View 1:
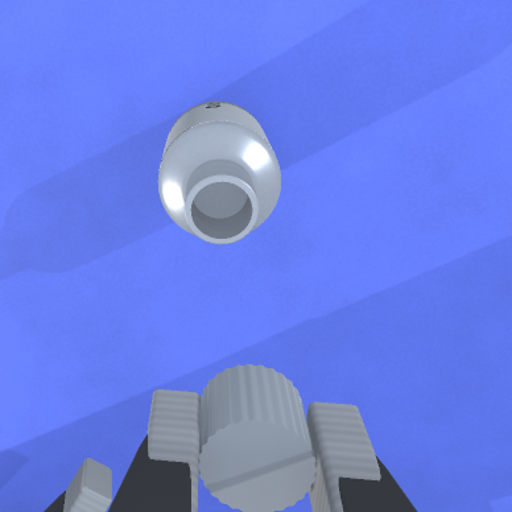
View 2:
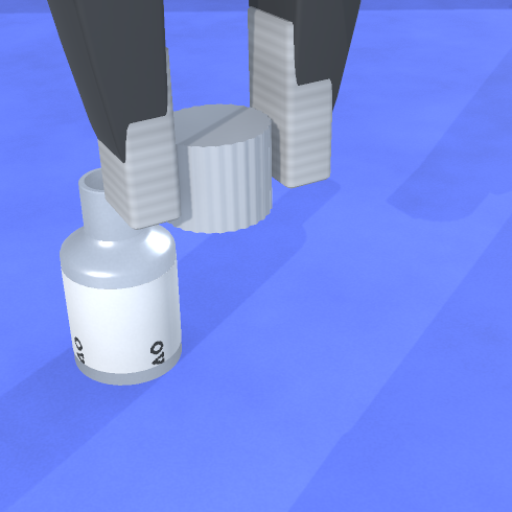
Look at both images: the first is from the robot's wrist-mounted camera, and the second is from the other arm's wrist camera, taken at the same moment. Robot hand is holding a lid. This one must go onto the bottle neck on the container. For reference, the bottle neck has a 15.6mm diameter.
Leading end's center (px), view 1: [250, 407]
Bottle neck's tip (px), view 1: [221, 210]
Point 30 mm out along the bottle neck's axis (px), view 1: [227, 275]
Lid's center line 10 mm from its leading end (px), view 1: [253, 440]
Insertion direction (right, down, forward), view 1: [0.11, -0.32, 0.94]
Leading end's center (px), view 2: [216, 207]
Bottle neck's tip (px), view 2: [110, 178]
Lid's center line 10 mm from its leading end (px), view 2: [213, 160]
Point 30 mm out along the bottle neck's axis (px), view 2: [97, 55]
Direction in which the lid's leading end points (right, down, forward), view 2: [0.08, 0.85, 0.52]
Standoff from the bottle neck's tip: 9 mm
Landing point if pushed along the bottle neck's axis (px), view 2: [217, 245]
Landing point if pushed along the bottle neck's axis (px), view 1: [247, 382]
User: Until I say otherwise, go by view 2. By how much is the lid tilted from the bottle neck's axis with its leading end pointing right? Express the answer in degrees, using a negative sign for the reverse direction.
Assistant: 1
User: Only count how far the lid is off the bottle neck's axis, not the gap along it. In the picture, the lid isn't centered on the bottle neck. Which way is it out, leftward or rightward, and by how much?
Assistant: Rightward, 23 mm
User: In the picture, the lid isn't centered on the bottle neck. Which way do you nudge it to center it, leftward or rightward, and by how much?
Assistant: Leftward, 23 mm
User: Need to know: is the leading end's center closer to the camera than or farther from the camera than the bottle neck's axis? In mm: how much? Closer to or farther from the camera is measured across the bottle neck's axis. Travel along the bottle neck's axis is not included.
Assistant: 36 mm closer
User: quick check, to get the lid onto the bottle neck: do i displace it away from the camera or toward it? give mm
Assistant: away from the camera, 36 mm
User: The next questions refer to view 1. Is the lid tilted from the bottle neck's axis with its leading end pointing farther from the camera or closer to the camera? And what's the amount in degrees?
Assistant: 1° farther
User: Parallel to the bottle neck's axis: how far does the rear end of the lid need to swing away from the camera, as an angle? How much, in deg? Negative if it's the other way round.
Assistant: 1
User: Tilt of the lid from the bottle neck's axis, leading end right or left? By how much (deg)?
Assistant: 1° right
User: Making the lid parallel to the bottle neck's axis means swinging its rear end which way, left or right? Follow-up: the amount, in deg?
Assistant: 1° right
